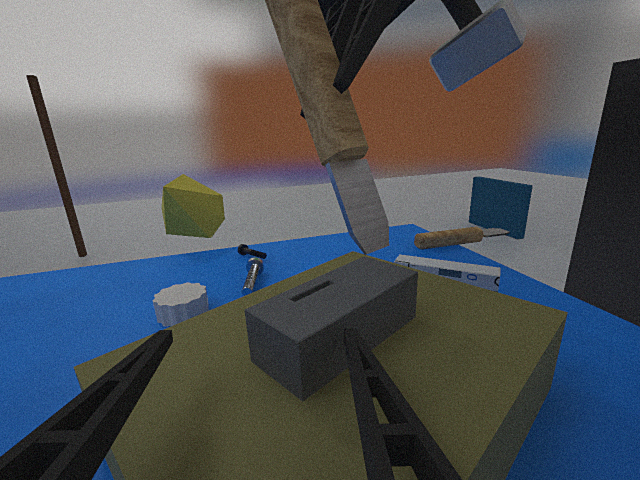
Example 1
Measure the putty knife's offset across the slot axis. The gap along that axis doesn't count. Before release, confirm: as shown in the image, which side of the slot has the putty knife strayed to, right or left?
Right

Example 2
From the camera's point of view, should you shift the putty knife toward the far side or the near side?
The far side

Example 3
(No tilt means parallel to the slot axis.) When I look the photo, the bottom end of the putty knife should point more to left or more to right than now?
left

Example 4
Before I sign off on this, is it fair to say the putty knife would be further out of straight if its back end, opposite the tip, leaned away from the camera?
Yes
